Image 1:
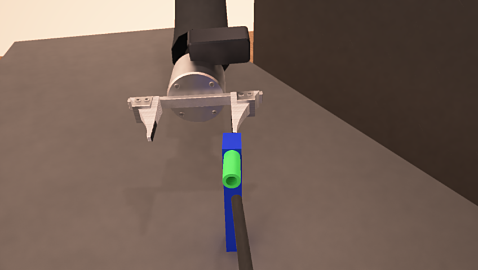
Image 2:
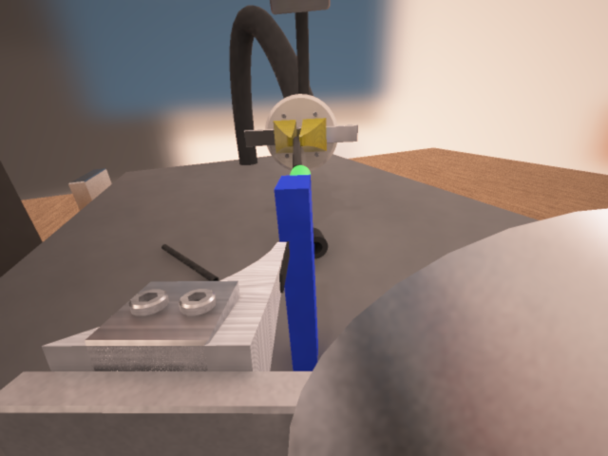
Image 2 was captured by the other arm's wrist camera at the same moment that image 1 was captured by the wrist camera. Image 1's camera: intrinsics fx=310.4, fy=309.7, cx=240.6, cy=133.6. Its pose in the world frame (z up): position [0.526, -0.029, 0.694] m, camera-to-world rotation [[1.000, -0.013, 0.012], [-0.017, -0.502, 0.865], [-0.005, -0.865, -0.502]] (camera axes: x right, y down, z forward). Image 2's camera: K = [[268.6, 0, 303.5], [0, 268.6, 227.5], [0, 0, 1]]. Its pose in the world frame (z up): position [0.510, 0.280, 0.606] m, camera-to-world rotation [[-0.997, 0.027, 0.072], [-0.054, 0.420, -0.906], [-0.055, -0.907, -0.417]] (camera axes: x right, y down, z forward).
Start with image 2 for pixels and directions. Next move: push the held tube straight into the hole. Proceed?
Not yet. Swing the held tube's rear end 5° right and 3° down in the image, pivoting on its tip. Move the held tube 3 mm right. Then slide it straight in.
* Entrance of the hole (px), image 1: [231, 181]
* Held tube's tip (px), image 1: [236, 198]
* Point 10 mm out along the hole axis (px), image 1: [231, 191]
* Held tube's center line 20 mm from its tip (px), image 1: [239, 222]
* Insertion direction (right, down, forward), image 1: [-0.02, -0.50, 0.86]
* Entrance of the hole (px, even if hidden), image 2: [300, 175]
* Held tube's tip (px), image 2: [297, 169]
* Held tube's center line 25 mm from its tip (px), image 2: [297, 159]
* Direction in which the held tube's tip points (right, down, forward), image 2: [0.03, 0.47, -0.88]
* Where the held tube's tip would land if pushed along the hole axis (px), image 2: [295, 176]
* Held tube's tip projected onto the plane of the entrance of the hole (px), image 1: [236, 181]

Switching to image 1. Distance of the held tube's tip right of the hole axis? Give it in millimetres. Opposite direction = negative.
3

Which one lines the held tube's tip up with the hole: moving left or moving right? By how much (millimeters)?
3 mm left
